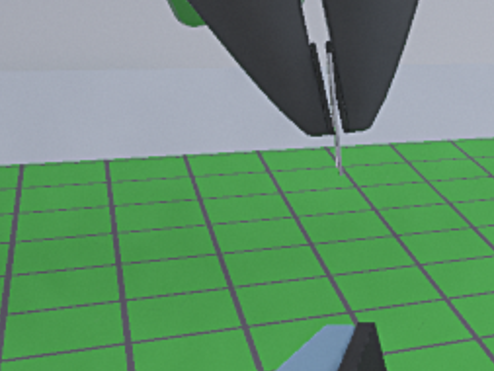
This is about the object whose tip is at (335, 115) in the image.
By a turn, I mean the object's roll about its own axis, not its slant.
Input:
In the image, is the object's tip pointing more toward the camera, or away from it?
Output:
toward
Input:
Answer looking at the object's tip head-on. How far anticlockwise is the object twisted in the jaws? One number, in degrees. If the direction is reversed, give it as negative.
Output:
-6
